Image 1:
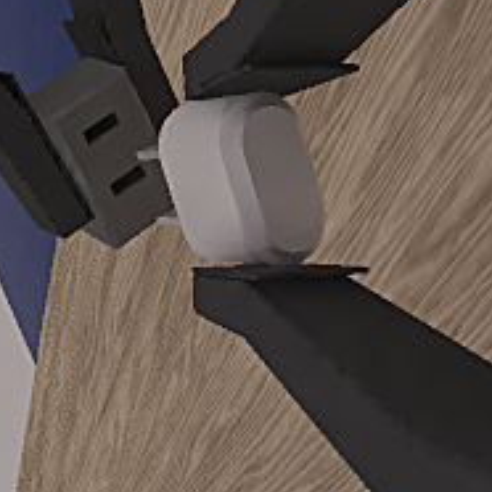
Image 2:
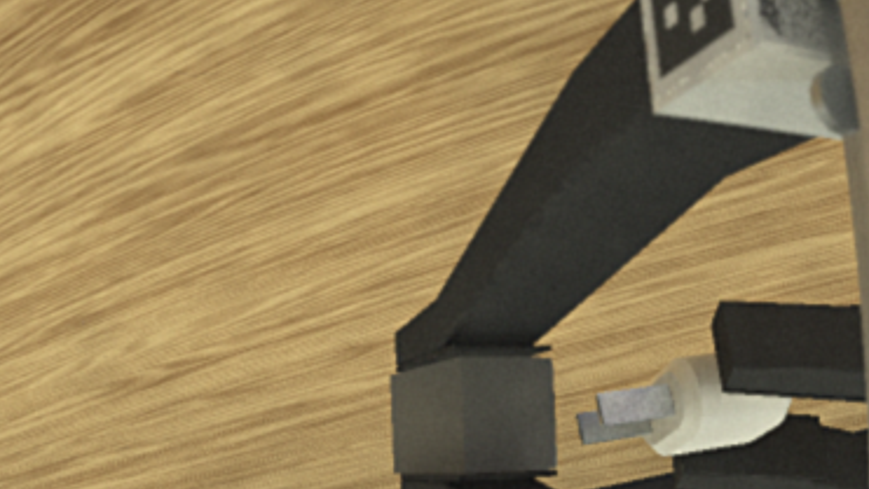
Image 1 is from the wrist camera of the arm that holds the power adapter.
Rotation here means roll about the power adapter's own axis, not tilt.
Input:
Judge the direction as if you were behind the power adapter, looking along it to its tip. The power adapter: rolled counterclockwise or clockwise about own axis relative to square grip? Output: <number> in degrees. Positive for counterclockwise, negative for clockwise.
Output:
18.5
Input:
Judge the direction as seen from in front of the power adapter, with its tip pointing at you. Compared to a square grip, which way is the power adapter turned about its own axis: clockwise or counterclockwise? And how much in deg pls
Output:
clockwise, 18.5°
